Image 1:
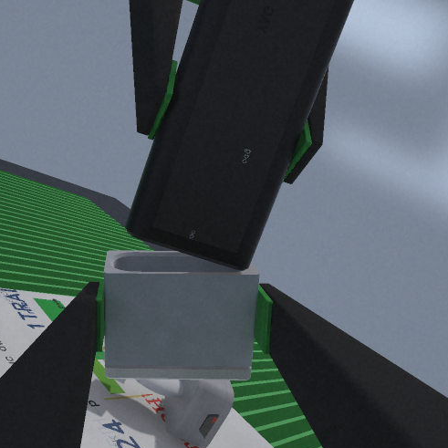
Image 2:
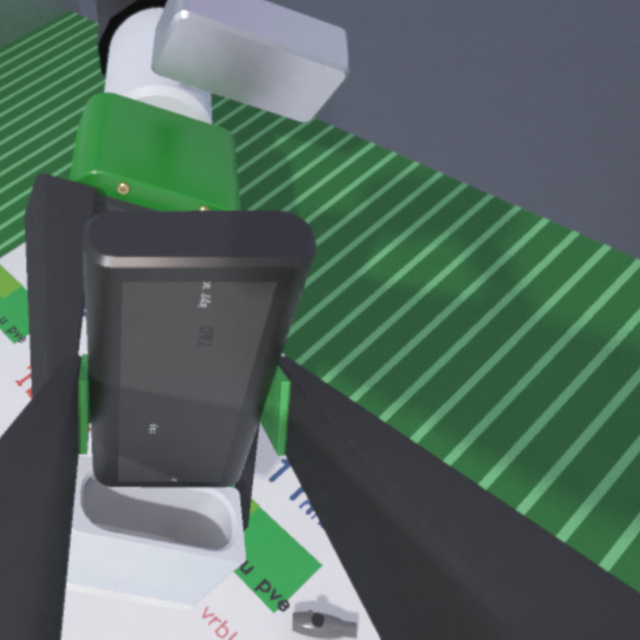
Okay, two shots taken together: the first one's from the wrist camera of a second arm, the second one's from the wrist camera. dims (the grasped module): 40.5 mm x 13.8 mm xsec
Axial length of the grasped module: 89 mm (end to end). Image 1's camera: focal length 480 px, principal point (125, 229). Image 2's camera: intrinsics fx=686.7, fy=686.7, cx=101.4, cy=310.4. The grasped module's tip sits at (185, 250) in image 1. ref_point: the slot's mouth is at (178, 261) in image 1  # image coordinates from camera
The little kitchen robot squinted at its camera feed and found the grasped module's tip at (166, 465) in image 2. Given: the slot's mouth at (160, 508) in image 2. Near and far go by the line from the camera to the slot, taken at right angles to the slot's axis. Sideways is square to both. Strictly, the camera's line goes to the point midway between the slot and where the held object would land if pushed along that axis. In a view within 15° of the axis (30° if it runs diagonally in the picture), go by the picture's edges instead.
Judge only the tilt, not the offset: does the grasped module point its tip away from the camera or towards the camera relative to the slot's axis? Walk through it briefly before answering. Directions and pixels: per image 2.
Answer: Tip at (166, 465)
50 mm back along its center line: (180, 362)
If it were straight, that would be at (248, 356)
The difference has a component of 37.6 px towards the camera
At about 3.1 px/mm, that's 37.6 / 3.1 = 12.1 mm
Its rear end leans asin(12.1 / 50) = 14° that way, so its tip points away from the camera
=> Away

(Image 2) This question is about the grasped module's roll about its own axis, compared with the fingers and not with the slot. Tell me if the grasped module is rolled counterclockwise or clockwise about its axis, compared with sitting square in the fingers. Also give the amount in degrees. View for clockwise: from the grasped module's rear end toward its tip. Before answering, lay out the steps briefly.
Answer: Across its tip, its midline runs from (97, 465) to (235, 466)
Square in the fingers, that would run from (97, 465) to (235, 466)
So it's rolled about 0°
=> 0 deg

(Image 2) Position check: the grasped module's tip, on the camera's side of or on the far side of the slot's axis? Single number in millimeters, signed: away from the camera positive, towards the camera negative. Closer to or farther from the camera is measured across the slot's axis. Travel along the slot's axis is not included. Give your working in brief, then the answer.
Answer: Image 2: tip at (166, 465), slot at (160, 508)
Image 1: tip at (185, 250), slot at (178, 261)
Let g be the gap along the axis, d the offset away from image 2's camera, and s the offset to the right in image 2
s ≈ -5.8 mm
In image 2 it looks 9.7 mm out along the axis: 0.57 g + 0.82 d + 0.02 s = 9.7
In image 1 it looks 3.7 mm out along the axis: 0.94 g - 0.3 d + 0.16 s = 3.7
Solving: g = 7.2 mm, d = 7.0 mm
=> +7.0

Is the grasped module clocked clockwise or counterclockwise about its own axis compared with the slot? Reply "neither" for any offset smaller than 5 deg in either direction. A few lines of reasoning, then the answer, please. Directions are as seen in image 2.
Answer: Across its tip, its midline runs from (97, 465) to (235, 466)
Matched to the slot, that would run from (97, 462) to (236, 469)
So it's rolled about 3° counterclockwise
=> neither

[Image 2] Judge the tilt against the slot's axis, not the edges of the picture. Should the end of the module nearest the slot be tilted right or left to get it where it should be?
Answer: left

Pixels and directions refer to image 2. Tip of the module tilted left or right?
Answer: Right

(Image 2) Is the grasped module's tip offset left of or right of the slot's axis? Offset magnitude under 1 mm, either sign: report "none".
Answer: Left

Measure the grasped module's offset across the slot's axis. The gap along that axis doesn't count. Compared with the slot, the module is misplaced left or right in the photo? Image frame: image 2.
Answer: Left
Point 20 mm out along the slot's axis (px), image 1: (180, 203)
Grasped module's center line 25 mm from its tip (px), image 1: (213, 173)
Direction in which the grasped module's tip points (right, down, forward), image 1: [-0.31, 0.93, 0.19]
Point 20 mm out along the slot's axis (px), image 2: (189, 472)
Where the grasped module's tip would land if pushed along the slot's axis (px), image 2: (156, 478)
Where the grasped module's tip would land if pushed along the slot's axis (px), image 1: (184, 271)

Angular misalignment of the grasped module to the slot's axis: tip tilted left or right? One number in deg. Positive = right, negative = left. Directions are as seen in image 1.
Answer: -17

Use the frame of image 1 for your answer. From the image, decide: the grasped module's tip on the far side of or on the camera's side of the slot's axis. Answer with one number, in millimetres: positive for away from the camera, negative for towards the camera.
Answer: -8.8

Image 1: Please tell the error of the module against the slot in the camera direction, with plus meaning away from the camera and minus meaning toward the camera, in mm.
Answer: -8.8 mm
